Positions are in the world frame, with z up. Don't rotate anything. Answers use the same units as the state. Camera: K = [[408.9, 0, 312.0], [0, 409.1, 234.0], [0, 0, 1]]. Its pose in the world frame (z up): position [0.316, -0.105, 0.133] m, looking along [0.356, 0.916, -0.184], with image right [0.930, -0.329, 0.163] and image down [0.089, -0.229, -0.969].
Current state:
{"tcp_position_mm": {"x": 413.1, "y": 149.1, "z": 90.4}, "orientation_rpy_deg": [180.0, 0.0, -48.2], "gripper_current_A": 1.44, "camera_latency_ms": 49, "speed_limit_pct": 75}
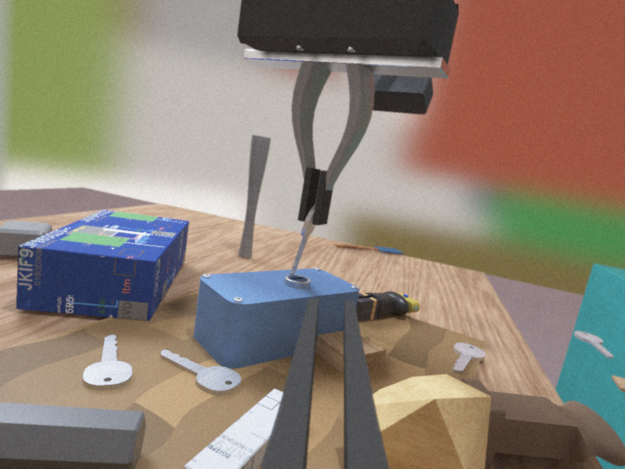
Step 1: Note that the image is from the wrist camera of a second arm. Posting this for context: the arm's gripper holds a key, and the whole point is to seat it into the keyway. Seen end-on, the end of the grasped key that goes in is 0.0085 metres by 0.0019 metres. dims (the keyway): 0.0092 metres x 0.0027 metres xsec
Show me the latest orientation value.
[180.0, 0.0, -48.2]
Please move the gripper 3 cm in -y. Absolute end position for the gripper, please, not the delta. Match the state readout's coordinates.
{"x": 413.1, "y": 119.1, "z": 90.4}
